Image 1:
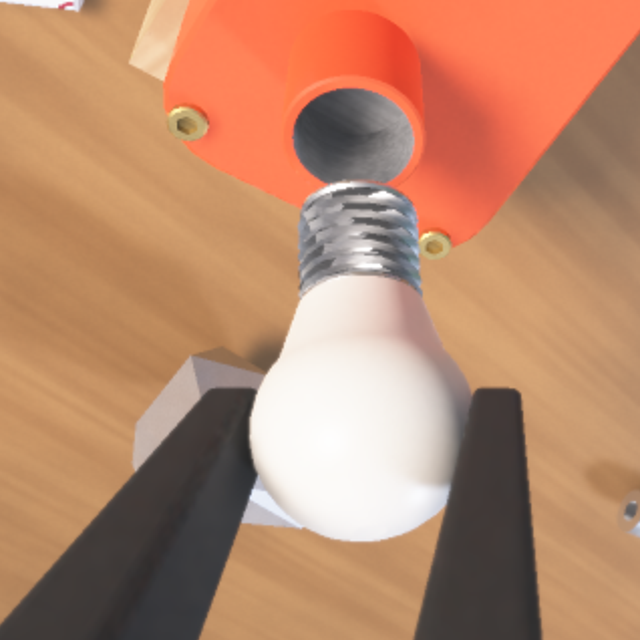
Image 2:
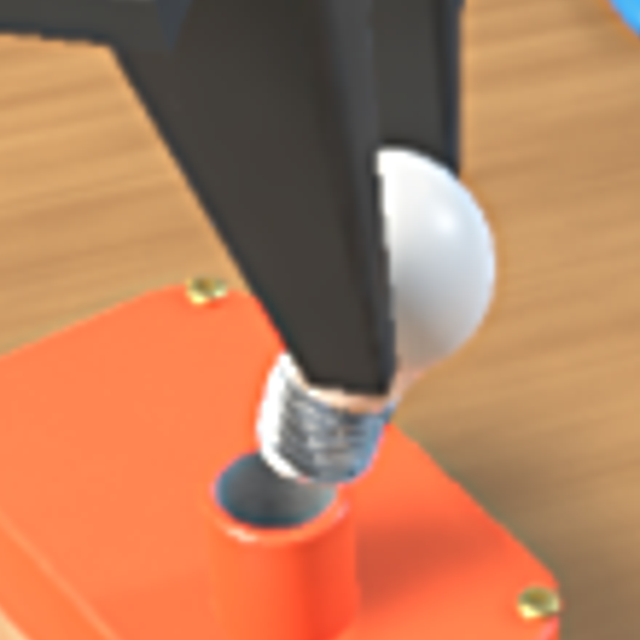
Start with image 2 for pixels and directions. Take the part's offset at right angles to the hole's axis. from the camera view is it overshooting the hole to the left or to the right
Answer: to the right
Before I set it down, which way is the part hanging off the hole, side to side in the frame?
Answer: Right
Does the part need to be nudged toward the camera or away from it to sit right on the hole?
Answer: Away from it
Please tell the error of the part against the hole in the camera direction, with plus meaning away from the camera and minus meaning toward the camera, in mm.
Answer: -2 mm
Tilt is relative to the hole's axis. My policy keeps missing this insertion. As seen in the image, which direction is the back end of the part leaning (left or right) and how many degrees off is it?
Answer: Right, 17 degrees
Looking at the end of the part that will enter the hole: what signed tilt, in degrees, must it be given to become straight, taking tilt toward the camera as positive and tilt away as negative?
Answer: 7°
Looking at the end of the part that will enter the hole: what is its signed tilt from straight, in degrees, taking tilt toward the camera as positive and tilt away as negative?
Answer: -7°
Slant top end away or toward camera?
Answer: away
